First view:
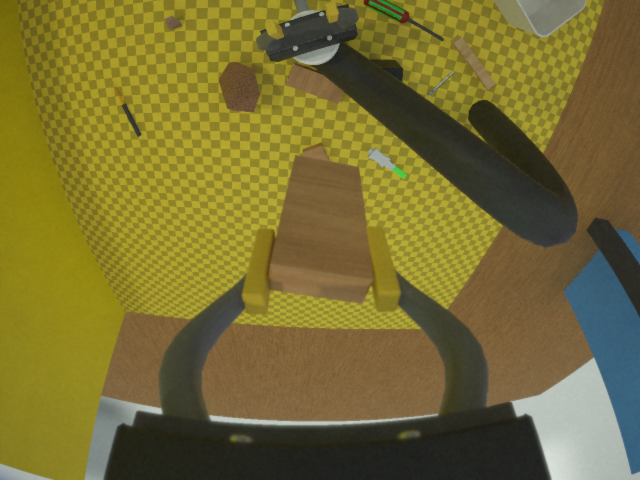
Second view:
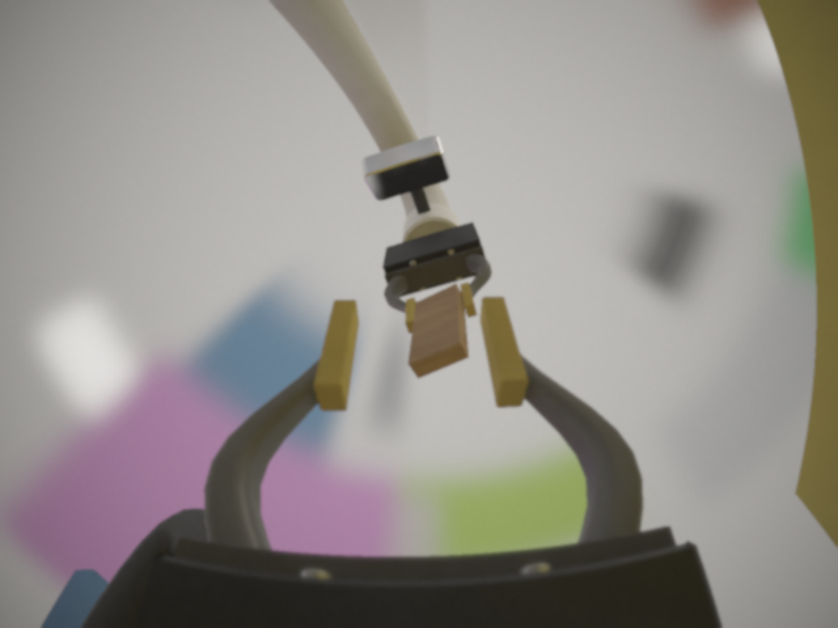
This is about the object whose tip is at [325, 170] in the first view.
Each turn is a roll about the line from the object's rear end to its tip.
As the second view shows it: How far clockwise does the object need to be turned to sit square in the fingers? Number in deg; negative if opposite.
+12

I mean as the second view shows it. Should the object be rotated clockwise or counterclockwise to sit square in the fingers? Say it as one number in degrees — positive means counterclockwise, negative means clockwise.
-12

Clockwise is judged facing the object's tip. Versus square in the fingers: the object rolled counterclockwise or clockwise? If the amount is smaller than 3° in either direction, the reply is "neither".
counterclockwise
